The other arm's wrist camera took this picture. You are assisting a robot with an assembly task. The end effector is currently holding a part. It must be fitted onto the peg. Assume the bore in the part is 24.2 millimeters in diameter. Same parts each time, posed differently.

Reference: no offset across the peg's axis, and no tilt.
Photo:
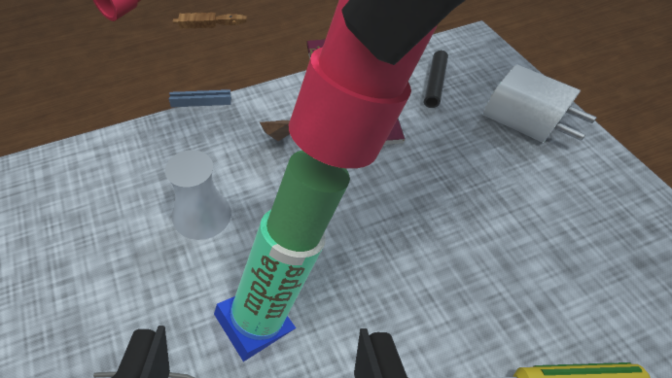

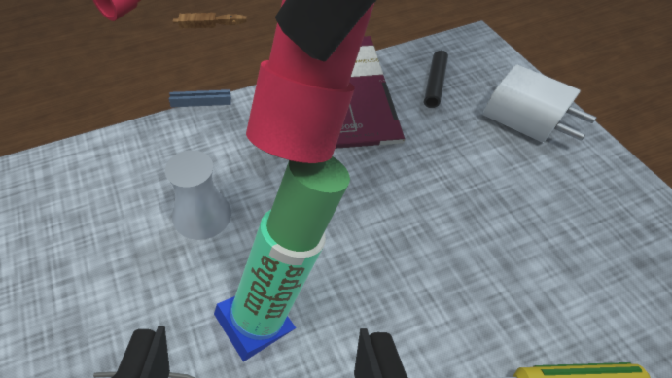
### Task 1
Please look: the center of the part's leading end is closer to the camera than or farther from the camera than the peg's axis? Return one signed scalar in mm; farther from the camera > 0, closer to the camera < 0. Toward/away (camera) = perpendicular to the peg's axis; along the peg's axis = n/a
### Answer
+1.5
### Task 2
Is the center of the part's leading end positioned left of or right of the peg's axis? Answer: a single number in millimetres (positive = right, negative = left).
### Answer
-13.1
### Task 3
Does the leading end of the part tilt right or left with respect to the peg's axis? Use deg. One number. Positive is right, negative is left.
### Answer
+4.5
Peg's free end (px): (319, 170)

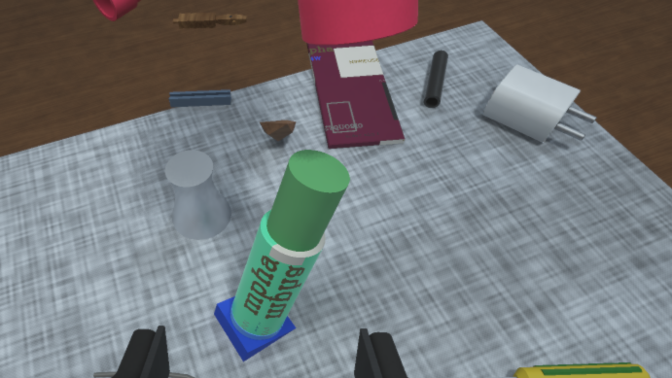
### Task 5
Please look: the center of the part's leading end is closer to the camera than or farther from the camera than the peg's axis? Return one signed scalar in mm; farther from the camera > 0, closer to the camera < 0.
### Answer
+0.4
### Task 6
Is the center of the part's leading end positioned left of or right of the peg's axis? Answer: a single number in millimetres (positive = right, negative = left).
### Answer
-5.4
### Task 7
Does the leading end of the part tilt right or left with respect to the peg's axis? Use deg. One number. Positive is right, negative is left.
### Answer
+26.4
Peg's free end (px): (319, 170)
